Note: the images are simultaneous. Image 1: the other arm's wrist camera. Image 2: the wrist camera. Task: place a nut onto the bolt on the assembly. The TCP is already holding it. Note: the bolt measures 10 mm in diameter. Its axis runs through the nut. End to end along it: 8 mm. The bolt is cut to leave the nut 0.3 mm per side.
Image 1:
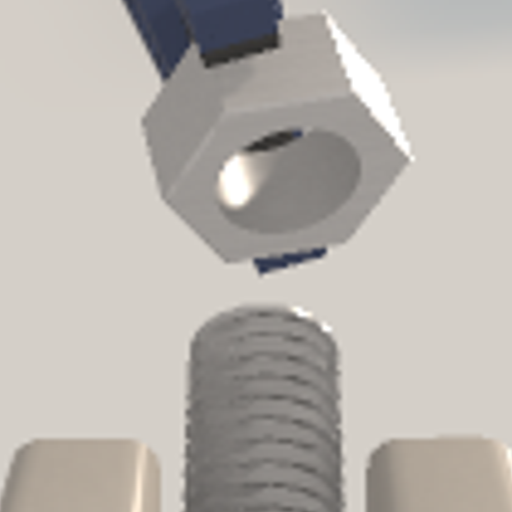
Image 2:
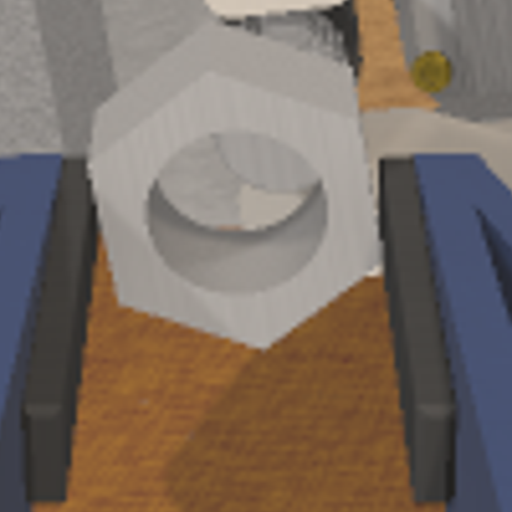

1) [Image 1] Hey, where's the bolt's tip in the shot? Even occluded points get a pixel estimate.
(263, 349)
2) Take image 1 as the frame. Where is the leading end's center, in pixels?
(289, 182)
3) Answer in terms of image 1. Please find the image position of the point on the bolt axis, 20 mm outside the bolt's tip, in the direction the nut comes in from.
(263, 130)
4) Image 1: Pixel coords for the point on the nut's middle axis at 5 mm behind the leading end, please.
(273, 133)
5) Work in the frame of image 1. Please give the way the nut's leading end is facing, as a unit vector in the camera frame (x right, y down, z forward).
[0.23, 0.64, -0.73]
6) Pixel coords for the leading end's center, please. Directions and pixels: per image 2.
(236, 154)
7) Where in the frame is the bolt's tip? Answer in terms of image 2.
(280, 126)
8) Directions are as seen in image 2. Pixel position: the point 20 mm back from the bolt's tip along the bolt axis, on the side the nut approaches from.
(275, 188)
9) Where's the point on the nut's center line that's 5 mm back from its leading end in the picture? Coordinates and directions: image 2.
(236, 188)
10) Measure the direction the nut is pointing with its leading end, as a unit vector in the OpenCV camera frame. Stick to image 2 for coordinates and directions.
[0.01, -0.39, 0.92]
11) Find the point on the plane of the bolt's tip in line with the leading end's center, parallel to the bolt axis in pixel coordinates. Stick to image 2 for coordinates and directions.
(245, 105)
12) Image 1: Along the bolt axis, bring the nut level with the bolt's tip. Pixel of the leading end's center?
(291, 370)
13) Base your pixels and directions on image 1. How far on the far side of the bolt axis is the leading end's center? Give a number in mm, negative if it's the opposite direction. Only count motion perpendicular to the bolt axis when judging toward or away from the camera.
+2
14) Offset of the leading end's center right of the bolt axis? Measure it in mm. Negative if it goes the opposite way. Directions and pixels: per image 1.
+2
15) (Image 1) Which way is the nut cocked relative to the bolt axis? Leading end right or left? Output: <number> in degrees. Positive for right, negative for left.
+13.0
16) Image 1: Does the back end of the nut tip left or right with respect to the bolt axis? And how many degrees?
13.0° left
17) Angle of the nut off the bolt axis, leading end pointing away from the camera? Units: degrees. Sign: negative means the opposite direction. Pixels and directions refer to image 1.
0.0
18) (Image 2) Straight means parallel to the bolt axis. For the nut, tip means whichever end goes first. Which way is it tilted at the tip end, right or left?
left
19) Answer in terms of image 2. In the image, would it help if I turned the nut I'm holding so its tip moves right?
Yes
